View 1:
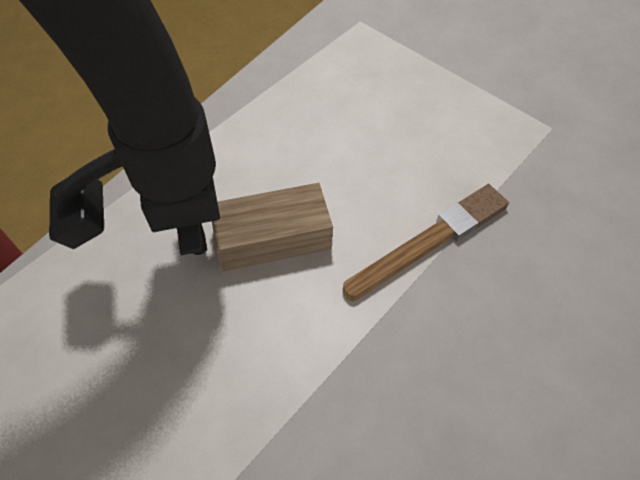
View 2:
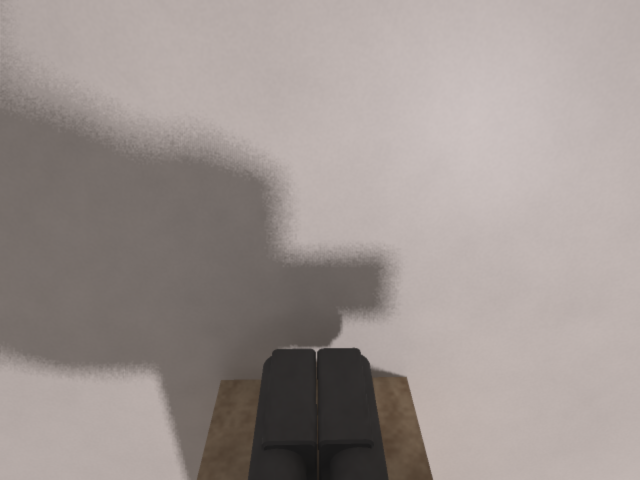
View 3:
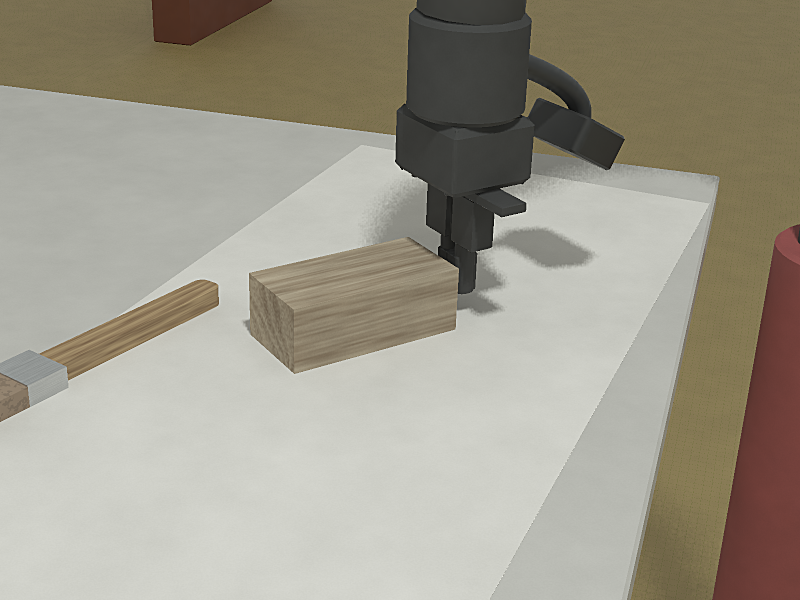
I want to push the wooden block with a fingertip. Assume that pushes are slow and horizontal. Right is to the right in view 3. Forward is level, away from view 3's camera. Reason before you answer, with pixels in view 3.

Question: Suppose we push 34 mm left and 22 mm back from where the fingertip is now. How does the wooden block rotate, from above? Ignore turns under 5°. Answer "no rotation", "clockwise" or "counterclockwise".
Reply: Center of mass: (354, 301)
Path: (455, 285) to (400, 299)
Looking along the push, its line passes 1 mm left of the center of mass.
That leaves almost no lever to turn it.
Answer: no rotation
